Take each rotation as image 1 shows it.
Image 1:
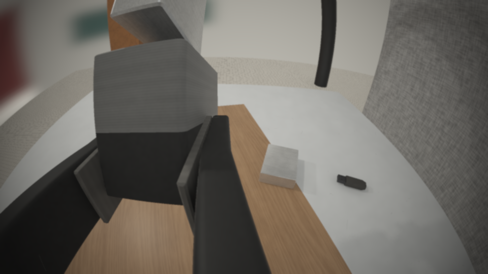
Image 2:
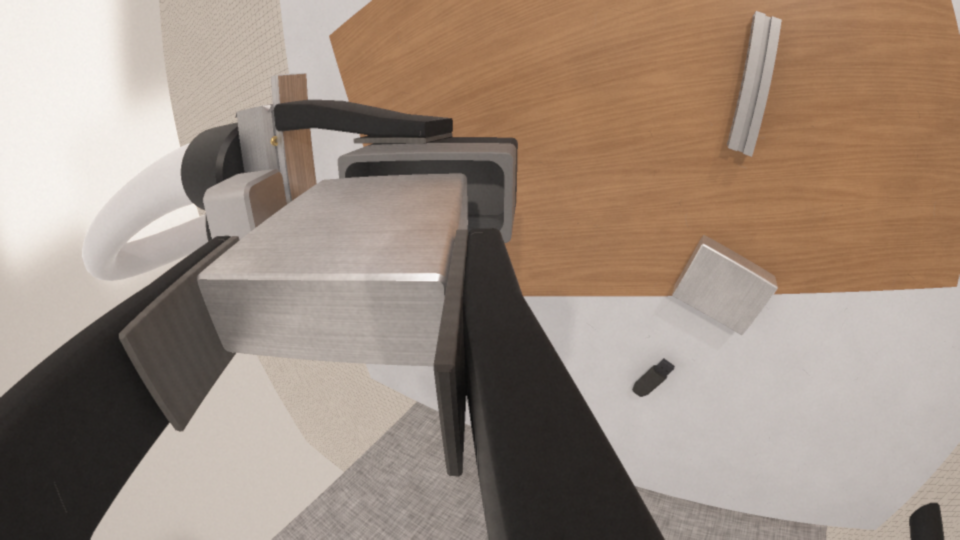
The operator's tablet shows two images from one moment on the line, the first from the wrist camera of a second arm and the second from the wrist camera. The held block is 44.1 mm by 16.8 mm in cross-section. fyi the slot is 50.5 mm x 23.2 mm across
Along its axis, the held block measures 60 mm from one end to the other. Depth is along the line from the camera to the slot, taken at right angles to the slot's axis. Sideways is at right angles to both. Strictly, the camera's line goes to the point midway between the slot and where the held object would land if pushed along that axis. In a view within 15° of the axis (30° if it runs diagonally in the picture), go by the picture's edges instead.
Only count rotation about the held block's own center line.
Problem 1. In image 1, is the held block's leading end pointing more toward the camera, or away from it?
toward
